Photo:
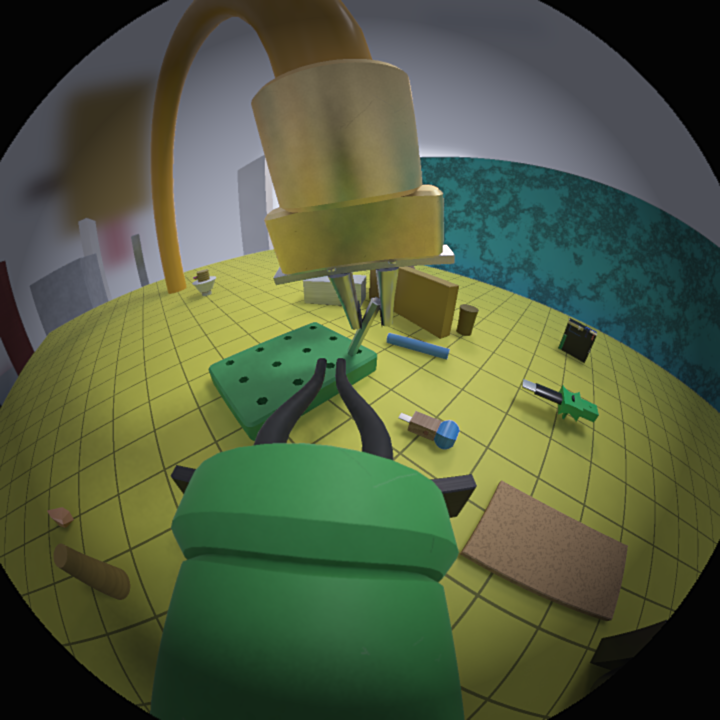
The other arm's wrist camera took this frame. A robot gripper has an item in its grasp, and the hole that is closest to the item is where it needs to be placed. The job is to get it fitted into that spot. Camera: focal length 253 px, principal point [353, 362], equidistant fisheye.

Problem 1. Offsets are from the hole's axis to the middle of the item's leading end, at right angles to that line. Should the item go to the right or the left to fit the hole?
It should go to the right.
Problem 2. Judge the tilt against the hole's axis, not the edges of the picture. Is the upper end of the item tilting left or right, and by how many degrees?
Right, 17 degrees
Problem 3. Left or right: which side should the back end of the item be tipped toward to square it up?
Left
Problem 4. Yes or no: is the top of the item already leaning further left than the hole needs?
no
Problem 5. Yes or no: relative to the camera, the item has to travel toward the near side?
No
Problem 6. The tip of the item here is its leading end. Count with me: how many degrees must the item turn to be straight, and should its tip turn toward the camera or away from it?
20 degrees, toward the camera.
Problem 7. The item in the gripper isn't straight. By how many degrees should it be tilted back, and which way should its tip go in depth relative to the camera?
20°, tip toward the camera
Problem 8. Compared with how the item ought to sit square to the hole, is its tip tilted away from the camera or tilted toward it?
Away from the camera
